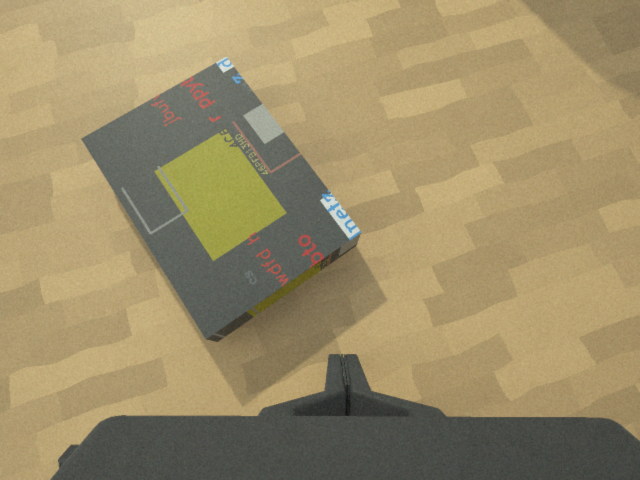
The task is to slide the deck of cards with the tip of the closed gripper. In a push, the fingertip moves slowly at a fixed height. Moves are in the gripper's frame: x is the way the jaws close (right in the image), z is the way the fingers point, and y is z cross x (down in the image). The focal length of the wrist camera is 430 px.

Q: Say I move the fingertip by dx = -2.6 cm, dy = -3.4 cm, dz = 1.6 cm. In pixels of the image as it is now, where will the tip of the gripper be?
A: [271, 265]

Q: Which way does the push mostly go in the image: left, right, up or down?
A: up

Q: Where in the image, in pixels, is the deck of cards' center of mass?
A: [222, 193]

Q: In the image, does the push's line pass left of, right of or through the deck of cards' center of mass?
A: Through it

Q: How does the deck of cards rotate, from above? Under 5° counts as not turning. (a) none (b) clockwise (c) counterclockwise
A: a

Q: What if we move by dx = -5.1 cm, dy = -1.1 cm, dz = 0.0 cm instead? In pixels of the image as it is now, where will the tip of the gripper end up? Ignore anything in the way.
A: [194, 339]
